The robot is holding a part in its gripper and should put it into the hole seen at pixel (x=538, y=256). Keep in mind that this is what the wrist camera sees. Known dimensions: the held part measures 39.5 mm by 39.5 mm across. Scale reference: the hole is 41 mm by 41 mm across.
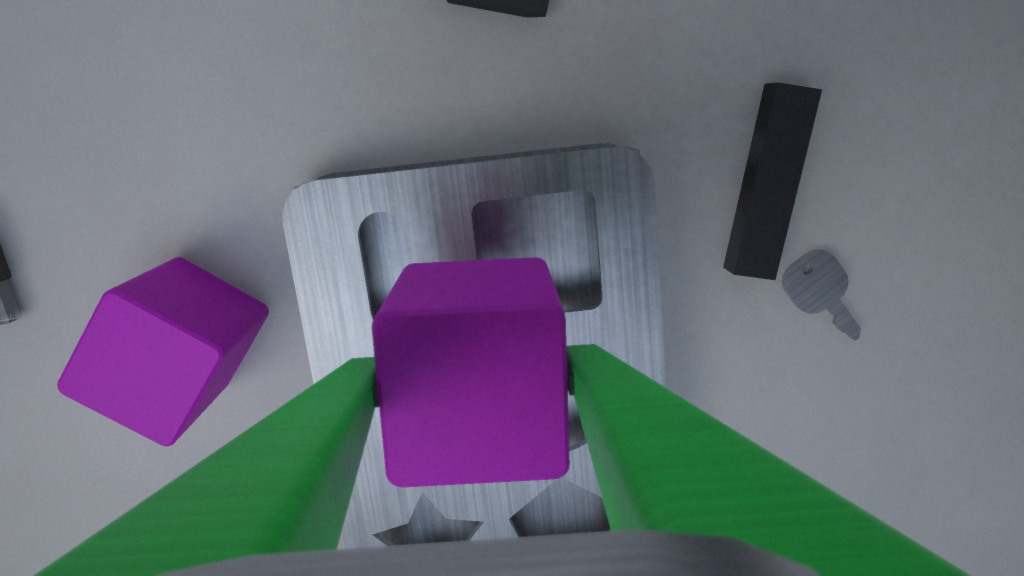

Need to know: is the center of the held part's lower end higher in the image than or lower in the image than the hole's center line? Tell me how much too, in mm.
Lower, 11 mm

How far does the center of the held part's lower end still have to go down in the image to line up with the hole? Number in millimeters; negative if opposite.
-11

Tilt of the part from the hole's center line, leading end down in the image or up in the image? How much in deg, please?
Down, 1 degree

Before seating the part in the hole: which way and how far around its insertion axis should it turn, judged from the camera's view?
counterclockwise 4°
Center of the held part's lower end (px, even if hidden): (478, 329)
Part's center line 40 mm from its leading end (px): (474, 383)
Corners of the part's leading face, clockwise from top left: (404, 266), (544, 259), (548, 389), (415, 396)
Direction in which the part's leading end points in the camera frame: [-0.02, -0.24, 0.97]
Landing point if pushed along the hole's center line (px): (479, 288)
